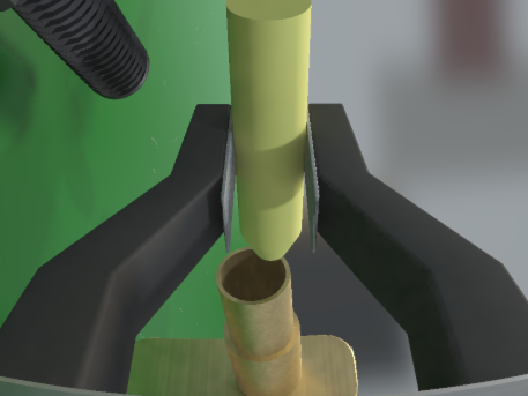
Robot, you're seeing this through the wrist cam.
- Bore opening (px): (252, 274)
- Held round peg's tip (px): (270, 248)
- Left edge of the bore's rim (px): (220, 277)
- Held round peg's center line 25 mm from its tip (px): (270, 182)
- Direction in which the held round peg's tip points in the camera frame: [-0.01, 0.83, 0.56]
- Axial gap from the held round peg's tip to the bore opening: 11.5 mm
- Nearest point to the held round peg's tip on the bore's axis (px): (249, 249)
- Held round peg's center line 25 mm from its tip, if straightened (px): (264, 181)
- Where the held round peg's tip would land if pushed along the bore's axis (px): (273, 273)
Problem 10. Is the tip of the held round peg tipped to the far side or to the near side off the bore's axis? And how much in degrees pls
Far side, 1.2°
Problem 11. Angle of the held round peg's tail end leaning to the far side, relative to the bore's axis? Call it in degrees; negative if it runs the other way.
-1.2
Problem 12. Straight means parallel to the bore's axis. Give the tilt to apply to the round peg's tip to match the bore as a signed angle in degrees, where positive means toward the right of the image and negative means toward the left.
+3.0°
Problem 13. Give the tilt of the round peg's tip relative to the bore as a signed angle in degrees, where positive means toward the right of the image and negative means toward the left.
-3.0°
